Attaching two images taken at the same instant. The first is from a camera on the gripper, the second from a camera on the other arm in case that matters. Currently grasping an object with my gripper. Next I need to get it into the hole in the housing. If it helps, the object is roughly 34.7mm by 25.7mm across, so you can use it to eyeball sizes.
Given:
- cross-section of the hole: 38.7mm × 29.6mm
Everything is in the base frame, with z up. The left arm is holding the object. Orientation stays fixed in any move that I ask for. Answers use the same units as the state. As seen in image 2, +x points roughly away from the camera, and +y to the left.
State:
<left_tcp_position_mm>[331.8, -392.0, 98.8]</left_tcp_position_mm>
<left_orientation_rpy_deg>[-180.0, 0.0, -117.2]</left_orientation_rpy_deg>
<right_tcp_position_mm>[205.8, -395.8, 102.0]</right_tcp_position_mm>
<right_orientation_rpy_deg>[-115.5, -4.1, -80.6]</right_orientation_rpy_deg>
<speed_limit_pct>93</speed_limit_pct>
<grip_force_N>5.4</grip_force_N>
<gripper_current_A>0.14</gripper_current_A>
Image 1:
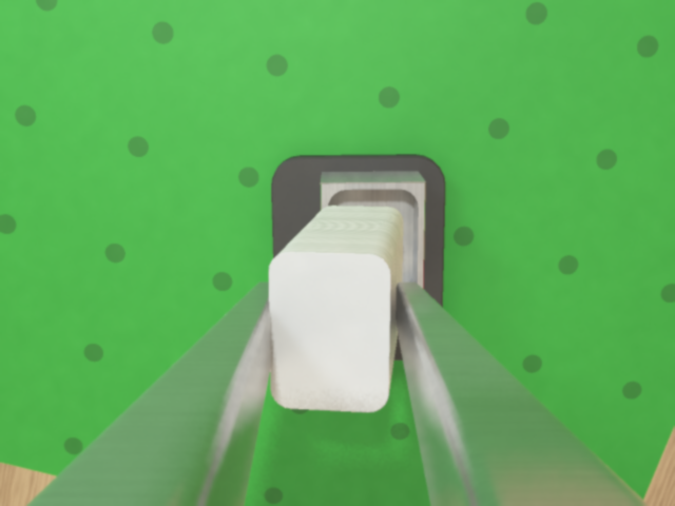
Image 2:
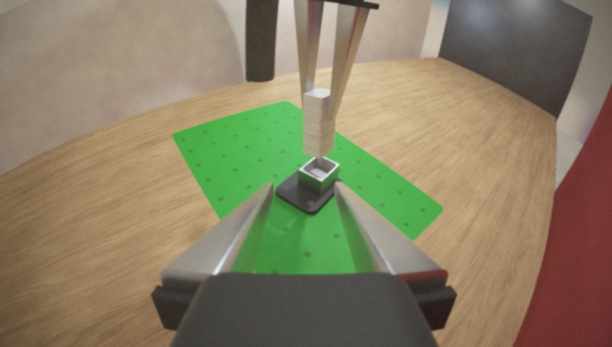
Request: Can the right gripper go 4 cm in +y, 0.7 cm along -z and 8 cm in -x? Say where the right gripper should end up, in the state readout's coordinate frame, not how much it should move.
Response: [125.8, -355.8, 95.0]
